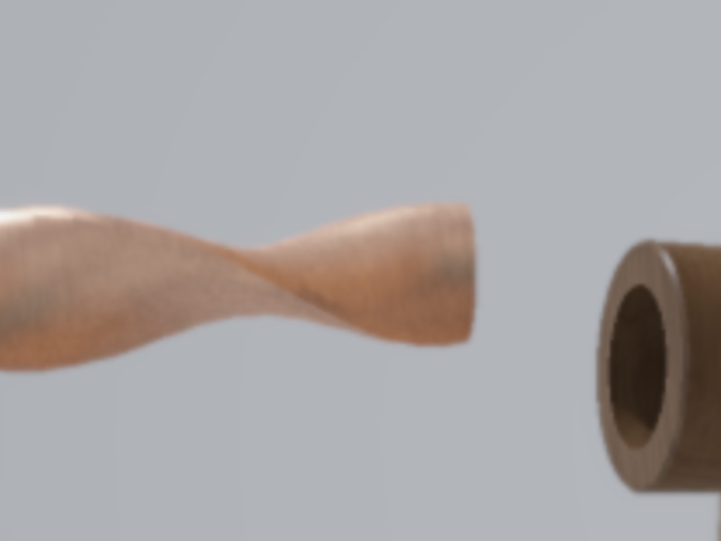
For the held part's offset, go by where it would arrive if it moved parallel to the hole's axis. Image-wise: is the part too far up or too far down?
Too far up

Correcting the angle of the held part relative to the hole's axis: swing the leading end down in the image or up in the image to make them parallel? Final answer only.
Down

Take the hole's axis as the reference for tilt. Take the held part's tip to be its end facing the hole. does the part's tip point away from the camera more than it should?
yes

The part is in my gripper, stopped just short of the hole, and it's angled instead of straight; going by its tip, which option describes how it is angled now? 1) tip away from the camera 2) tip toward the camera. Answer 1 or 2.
1
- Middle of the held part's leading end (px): (465, 274)
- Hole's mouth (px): (636, 367)
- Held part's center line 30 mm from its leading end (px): (60, 289)
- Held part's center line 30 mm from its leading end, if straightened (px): (56, 250)
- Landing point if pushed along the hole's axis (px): (638, 284)
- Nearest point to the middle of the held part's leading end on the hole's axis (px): (463, 361)
